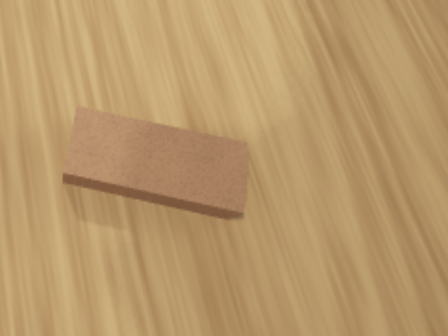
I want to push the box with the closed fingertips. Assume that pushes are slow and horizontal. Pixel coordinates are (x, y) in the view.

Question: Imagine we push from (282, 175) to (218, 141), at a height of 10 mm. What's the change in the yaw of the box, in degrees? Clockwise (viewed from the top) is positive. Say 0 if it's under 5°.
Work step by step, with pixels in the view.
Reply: In the view, it goes mostly left.
The center of mass is at (152, 163).
The push's line passes above the center of mass.
Pushing left, above the center of mass, turns it counterclockwise.
Answer: -21
